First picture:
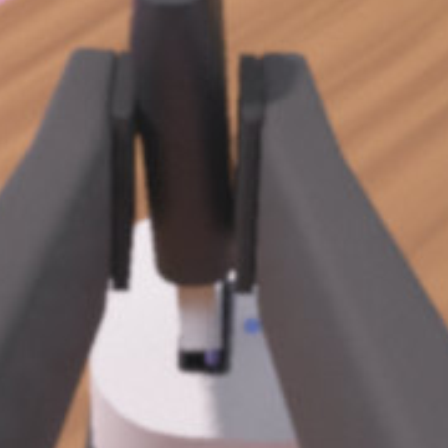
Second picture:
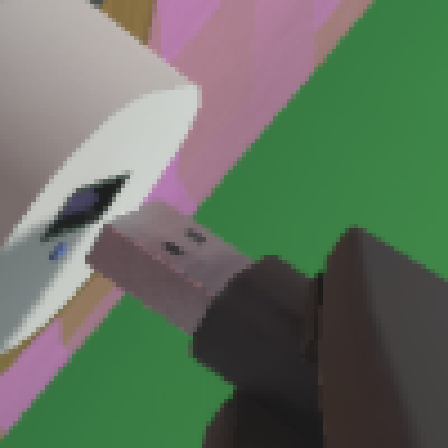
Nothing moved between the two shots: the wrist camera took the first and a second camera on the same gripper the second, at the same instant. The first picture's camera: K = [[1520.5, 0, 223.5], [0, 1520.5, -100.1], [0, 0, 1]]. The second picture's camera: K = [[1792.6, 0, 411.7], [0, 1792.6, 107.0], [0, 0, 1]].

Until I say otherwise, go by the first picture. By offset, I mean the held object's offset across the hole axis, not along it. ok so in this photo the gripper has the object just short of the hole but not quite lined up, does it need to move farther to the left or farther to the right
farther to the right

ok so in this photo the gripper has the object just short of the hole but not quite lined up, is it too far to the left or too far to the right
too far to the left

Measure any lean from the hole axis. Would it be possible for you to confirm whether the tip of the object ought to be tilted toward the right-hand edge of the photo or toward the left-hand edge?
It ought to be tilted toward the left-hand edge.

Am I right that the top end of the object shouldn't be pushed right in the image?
No

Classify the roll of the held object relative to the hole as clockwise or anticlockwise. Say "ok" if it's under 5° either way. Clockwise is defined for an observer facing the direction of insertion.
ok

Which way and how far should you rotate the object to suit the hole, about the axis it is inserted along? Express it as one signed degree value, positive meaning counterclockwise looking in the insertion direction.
-3°

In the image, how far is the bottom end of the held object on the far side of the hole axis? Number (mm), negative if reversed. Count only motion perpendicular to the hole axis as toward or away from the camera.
-0.6

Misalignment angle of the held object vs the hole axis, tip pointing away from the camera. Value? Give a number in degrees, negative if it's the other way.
0

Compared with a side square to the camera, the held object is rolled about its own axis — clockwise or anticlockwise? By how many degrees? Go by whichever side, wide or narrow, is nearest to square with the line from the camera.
clockwise, 5°
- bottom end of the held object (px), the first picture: (202, 306)
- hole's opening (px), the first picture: (206, 324)
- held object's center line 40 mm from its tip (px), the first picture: (179, 49)
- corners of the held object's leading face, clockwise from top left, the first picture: (183, 265), (221, 264), (221, 350), (181, 351)
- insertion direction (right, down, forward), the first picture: [-0.03, 0.79, 0.61]
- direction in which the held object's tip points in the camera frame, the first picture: [0.05, 0.79, 0.61]
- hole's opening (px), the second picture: (86, 206)
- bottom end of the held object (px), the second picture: (121, 228)
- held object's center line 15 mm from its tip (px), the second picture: (257, 320)
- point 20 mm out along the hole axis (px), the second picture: (257, 342)
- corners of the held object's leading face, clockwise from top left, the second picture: (104, 220), (159, 196), (137, 236), (81, 263)
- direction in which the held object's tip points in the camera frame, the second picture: [-0.83, -0.54, 0.15]
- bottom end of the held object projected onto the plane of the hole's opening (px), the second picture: (87, 201)
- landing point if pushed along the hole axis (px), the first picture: (201, 328)
